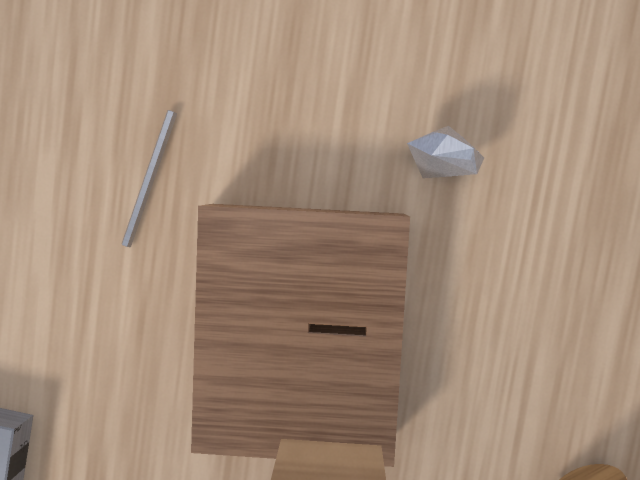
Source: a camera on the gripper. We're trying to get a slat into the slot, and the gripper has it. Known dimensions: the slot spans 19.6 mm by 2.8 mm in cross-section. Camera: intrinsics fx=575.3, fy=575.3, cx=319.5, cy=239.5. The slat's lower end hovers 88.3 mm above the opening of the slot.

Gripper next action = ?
It's lined up and straight, so guide it straight in.

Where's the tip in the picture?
(330, 447)

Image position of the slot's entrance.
(337, 329)

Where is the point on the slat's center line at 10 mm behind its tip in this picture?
(329, 473)

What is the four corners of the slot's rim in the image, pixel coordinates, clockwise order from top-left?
(309, 324), (366, 327), (366, 335), (308, 332)

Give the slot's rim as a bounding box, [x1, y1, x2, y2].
[308, 324, 366, 335]

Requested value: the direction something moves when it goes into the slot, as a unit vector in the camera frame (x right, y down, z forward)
[0.04, -0.09, 0.99]

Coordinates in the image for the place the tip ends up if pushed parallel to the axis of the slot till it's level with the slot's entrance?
(337, 329)
